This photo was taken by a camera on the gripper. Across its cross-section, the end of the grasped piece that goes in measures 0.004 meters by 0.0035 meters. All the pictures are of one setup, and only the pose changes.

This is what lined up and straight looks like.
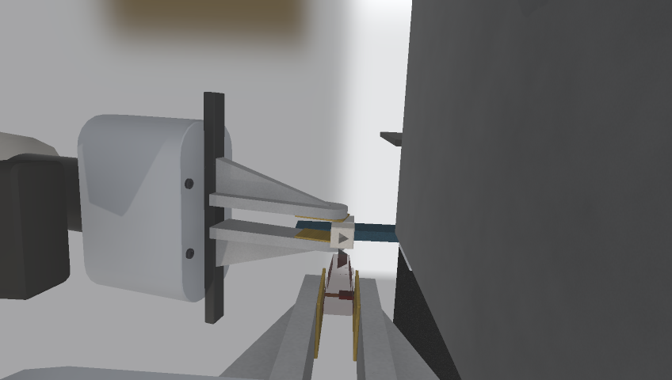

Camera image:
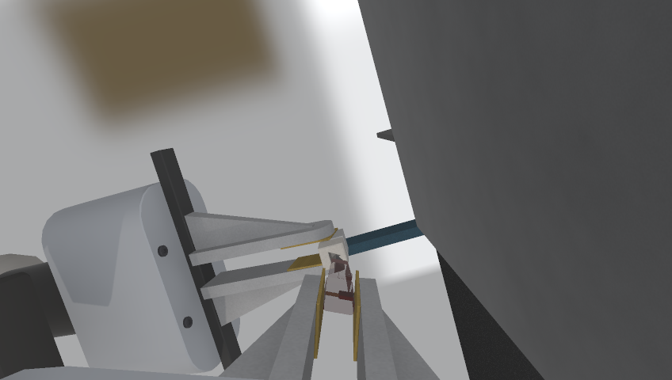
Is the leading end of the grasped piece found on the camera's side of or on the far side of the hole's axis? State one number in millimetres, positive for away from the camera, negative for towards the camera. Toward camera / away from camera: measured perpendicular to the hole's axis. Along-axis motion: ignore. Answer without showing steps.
0.1
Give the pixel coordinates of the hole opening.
(333, 257)
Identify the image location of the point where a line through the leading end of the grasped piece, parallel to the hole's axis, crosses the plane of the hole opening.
(338, 257)

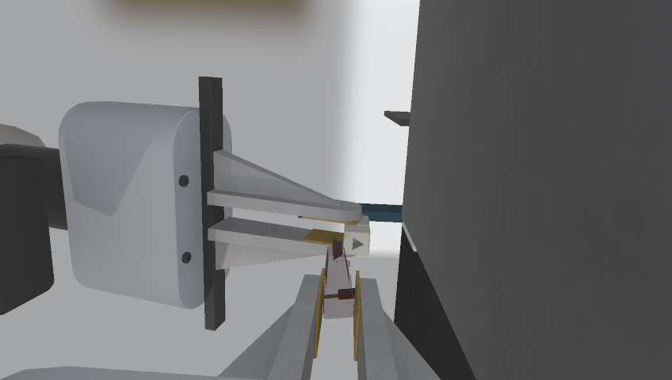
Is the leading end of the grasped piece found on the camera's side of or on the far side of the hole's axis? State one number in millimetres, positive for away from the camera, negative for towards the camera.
-0.4
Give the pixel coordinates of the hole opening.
(356, 244)
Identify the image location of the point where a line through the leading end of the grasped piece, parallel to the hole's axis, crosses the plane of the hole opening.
(335, 242)
